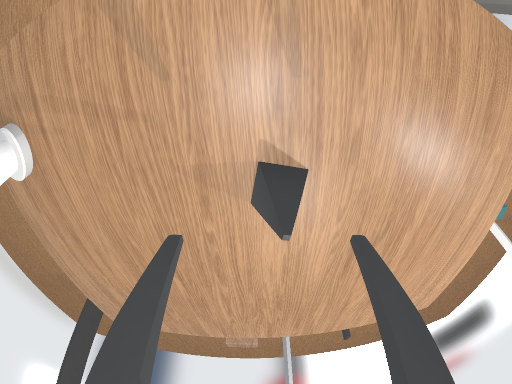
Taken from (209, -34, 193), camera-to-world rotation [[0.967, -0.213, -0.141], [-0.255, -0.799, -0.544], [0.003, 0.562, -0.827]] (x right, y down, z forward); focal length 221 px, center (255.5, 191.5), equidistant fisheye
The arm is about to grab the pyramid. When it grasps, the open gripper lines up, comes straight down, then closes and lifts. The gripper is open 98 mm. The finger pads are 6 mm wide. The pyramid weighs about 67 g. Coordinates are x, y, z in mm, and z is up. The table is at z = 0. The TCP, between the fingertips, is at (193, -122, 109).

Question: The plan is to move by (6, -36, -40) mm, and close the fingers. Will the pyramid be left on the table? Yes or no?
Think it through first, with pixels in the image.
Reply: Open fingertips: (221, 231) and (341, 231)
Their height above the table: 70 mm
Way in: clear.
The fingers overlap it by 4 mm from their tips.
Width at the pads: 8 mm
Once gripped, the pads press on it about 20° from head-on.
Weight: about 67 g
Center of mass: (280, 198), 2 mm horizontally from the middle of where it's gripped
The pads can hold that.
Answer: No

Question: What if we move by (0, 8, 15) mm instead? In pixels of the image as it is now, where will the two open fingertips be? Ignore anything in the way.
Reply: (169, 247) and (359, 247)

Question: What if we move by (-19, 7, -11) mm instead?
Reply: (156, 222) and (316, 224)

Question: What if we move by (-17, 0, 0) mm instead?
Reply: (159, 241) and (324, 244)

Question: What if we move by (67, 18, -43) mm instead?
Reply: (285, 149) and (411, 157)
